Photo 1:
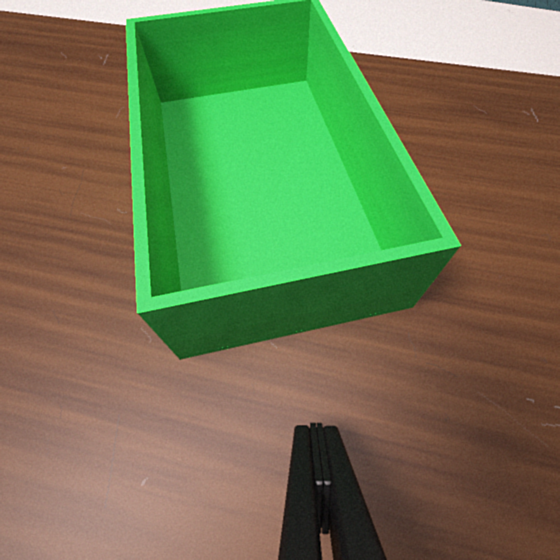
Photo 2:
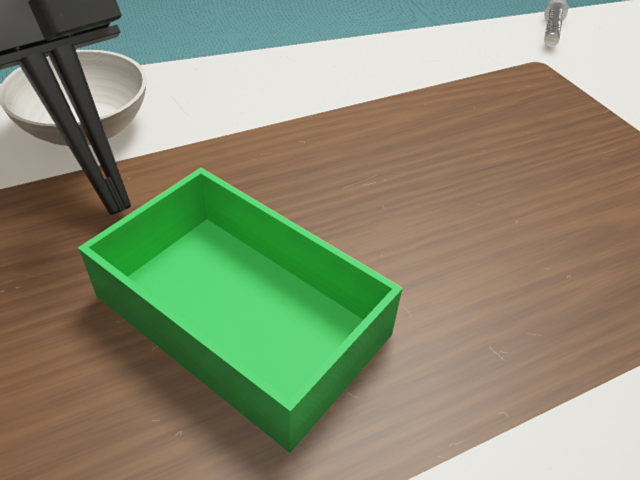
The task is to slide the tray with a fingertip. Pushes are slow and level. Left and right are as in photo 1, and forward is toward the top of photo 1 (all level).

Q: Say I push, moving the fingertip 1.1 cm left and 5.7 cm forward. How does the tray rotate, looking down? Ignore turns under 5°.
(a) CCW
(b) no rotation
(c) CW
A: b

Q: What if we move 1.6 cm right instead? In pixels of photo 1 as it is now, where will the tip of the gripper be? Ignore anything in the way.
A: (363, 444)

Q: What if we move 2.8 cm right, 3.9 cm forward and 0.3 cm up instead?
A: (386, 326)

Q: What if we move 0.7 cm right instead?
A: (337, 444)

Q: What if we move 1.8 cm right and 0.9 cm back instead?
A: (374, 476)

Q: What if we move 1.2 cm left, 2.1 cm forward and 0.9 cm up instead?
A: (278, 372)

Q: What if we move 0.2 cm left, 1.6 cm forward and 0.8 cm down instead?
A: (306, 397)
